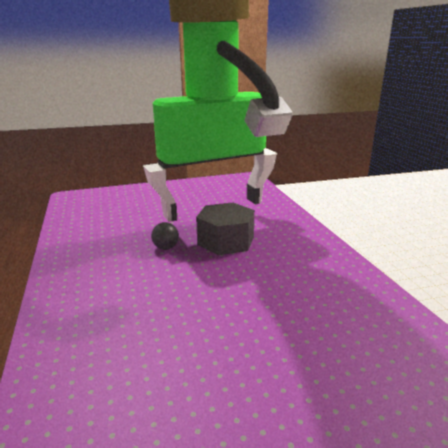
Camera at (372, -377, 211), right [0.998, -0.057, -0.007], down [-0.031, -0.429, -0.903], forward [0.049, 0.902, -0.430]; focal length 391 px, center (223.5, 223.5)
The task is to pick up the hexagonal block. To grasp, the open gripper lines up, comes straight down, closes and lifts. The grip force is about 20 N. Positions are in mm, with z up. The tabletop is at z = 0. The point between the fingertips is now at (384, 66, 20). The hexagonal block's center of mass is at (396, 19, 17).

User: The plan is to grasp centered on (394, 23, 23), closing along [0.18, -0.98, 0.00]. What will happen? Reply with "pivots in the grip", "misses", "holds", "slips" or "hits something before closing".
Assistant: holds
